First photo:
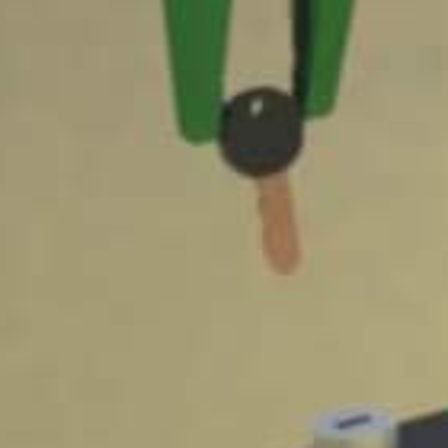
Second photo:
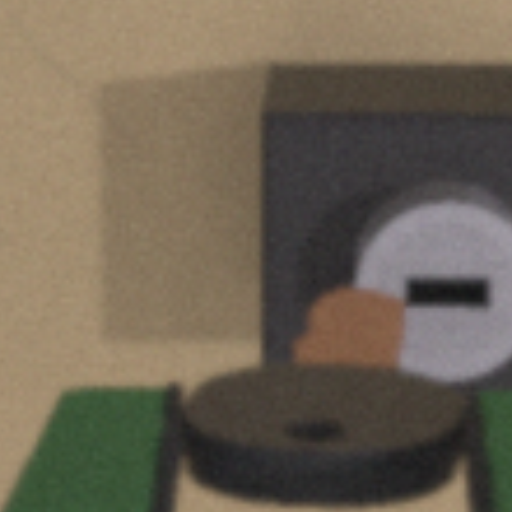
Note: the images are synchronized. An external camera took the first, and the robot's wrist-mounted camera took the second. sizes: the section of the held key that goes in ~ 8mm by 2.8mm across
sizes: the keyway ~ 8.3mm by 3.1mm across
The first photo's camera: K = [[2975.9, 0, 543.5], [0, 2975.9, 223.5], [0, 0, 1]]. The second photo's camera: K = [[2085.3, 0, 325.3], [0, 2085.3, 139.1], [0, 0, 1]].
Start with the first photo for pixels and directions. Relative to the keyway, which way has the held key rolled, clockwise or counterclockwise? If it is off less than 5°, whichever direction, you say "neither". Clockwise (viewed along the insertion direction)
neither
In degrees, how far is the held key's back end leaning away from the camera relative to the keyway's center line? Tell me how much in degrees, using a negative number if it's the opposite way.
-2
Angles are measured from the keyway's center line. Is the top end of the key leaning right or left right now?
Left
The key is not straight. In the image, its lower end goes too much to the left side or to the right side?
right
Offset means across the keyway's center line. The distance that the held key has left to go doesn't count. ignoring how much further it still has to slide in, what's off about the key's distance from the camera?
it's too far
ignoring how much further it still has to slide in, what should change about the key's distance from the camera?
make it closer
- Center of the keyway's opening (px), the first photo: (353, 422)
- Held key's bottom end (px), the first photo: (284, 273)
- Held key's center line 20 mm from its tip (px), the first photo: (269, 182)
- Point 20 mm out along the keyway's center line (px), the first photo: (346, 332)
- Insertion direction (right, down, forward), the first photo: [0.05, 0.95, 0.30]
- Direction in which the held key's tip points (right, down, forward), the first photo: [0.12, 0.93, 0.35]
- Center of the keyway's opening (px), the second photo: (448, 292)
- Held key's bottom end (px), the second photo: (358, 305)
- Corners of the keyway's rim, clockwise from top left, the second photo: (405, 276), (491, 277), (490, 308), (405, 307)
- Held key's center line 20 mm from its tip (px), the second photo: (337, 380)
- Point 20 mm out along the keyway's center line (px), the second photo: (460, 353)
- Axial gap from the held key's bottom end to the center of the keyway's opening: 33.1 mm
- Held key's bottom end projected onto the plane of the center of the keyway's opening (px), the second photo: (353, 211)
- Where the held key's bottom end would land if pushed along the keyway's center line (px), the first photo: (296, 422)
